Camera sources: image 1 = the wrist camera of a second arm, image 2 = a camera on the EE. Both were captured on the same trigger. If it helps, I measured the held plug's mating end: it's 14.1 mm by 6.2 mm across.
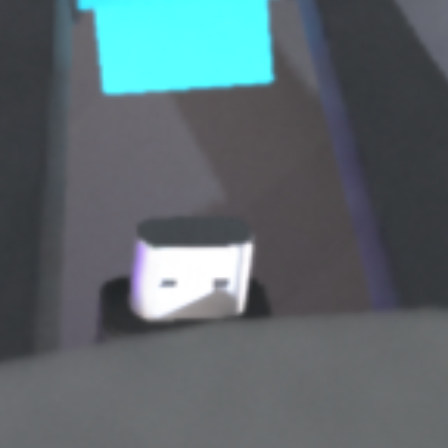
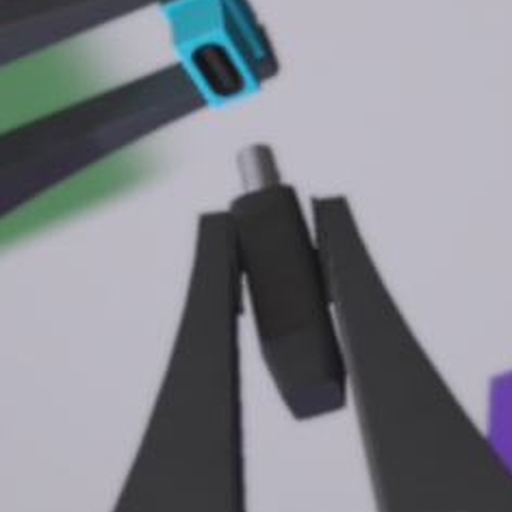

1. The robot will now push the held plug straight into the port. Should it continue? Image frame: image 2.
No. Swing the held plug's back end 4° to the left and 10° toward the viewer, pivoting on its tip. Turn it 9° anticlockwise, as seen from its back end. Shift the held plug 4.6 mm to the left. Then slide it straight in.
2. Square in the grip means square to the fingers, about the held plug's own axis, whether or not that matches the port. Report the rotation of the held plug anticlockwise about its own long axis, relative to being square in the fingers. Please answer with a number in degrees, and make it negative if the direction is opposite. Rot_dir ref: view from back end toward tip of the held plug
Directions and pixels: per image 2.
7
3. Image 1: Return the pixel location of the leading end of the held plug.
[194, 231]
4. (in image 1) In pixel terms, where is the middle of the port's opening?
[189, 65]
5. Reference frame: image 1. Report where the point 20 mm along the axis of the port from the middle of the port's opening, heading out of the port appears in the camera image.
[204, 219]
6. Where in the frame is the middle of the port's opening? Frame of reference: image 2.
[218, 70]
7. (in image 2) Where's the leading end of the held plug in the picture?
[259, 165]
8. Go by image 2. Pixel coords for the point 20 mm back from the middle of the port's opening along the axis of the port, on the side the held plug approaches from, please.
[229, 148]
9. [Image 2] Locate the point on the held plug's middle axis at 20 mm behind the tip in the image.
[283, 269]
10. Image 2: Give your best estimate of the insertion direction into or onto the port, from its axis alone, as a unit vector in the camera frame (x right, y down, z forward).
[-0.16, -0.72, 0.68]
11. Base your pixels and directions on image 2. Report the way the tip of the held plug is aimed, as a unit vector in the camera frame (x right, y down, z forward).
[-0.22, -0.81, 0.54]
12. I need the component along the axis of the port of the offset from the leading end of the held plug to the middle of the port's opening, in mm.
24.6
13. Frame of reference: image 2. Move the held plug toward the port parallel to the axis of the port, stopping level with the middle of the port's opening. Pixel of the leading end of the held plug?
[243, 67]
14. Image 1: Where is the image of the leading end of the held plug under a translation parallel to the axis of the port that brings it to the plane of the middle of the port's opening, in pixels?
[176, 47]
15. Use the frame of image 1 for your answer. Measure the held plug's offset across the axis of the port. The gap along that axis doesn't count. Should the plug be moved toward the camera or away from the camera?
toward the camera
